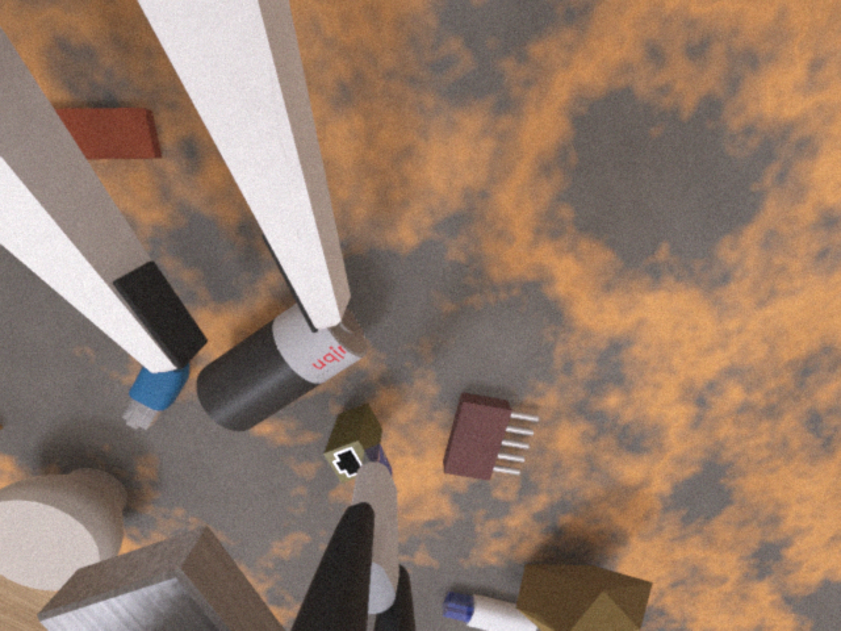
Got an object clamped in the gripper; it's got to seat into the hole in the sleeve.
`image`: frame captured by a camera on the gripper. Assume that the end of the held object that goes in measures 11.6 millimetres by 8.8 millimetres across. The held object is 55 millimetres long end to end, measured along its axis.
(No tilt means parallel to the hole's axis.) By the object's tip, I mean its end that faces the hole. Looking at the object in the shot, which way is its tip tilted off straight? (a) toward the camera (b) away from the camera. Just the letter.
b
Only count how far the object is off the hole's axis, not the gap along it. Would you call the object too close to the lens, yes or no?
Yes
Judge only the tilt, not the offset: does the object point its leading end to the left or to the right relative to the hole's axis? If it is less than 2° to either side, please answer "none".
left
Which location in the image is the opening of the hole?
(349, 462)
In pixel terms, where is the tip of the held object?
(378, 458)
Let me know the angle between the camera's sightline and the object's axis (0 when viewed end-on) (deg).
31.8°
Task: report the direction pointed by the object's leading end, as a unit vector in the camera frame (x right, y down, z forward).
[-0.09, -0.18, 0.98]
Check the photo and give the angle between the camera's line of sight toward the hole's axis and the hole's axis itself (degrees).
40.8°
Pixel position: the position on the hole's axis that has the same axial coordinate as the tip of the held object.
(344, 484)
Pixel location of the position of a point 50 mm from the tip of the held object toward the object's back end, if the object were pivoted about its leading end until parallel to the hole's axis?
(357, 592)
